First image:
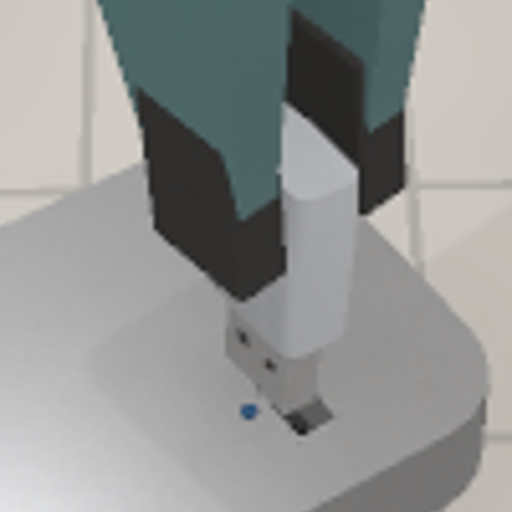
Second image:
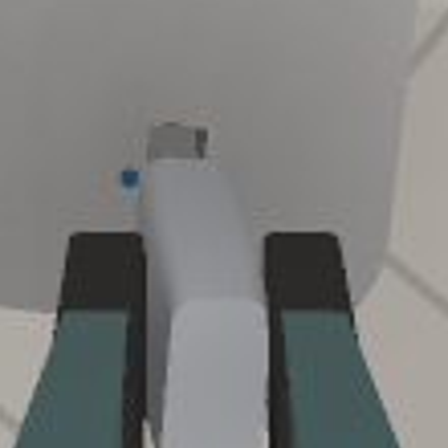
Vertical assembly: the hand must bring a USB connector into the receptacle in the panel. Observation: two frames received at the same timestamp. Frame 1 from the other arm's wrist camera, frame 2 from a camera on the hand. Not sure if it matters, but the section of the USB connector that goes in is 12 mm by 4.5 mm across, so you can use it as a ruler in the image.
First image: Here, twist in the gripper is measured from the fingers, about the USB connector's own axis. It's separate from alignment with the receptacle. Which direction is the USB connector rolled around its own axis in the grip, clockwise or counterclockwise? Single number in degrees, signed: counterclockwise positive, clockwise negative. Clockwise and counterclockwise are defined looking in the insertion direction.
-6

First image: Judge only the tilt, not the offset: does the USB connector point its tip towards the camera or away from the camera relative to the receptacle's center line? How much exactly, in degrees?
3 deg towards

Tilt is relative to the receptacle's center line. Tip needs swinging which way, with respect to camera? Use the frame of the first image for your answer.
Away from the camera.

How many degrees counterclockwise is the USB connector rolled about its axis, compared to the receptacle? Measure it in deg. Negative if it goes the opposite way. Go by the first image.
2

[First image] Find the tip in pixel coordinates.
(269, 377)

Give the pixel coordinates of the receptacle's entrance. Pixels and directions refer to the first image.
(287, 392)

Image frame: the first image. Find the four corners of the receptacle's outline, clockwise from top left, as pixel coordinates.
(239, 367), (276, 349), (336, 418), (299, 437)

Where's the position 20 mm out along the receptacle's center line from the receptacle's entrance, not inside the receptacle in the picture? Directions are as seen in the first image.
(286, 278)

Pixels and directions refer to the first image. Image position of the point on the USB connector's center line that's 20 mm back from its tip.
(280, 254)

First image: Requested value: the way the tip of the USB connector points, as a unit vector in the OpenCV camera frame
[-0.13, 0.63, 0.77]

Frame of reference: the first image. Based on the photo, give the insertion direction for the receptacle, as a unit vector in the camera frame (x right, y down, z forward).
[-0.06, 0.59, 0.81]

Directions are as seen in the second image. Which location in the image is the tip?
(165, 180)

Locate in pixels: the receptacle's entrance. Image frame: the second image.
(177, 183)

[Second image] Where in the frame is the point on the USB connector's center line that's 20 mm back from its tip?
(190, 286)

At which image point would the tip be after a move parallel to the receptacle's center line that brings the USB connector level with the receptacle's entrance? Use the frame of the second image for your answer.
(164, 169)

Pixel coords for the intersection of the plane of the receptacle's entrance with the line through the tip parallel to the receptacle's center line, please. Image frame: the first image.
(269, 391)

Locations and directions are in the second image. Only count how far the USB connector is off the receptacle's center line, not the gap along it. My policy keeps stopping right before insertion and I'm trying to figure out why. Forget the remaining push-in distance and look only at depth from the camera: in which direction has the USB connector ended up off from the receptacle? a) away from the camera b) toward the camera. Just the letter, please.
b

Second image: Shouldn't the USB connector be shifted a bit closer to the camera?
No
